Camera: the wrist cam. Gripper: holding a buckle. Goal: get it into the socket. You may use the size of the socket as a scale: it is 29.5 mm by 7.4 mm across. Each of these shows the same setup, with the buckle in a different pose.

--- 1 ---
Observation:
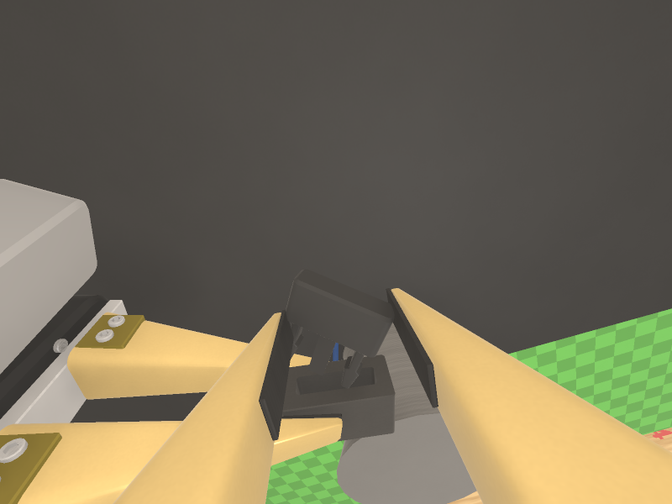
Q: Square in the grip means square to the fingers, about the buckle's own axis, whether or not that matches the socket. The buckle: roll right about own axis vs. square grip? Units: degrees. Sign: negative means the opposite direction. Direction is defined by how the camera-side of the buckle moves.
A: -23

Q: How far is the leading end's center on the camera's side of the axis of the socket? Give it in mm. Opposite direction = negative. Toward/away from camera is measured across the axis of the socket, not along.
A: -3

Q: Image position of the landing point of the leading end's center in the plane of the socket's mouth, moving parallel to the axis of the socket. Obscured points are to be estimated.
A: (319, 376)

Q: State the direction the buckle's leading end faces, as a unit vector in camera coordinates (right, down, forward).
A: [-0.28, 0.84, 0.46]

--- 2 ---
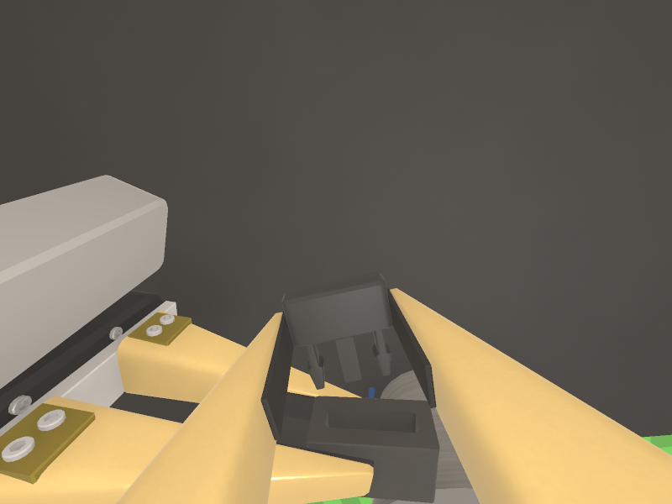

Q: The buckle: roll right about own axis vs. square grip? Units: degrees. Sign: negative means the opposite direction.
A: 0

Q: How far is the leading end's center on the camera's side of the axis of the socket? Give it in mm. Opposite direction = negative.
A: -10

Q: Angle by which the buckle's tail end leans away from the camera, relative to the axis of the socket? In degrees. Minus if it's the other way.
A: 2

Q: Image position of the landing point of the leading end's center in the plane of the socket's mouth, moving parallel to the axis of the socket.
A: (353, 395)

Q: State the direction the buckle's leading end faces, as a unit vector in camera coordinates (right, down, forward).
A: [0.20, 0.94, 0.29]

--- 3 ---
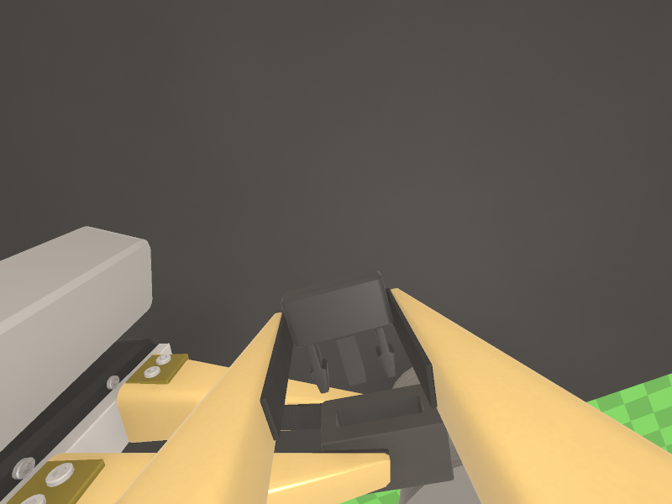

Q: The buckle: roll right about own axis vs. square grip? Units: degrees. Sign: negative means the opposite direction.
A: -2

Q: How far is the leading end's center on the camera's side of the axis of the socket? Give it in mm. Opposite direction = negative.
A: -4

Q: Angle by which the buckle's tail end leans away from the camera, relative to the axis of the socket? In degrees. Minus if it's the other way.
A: 5

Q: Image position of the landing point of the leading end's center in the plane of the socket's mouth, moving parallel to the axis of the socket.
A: (363, 404)

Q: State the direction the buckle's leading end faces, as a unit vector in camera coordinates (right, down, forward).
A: [0.26, 0.95, 0.19]
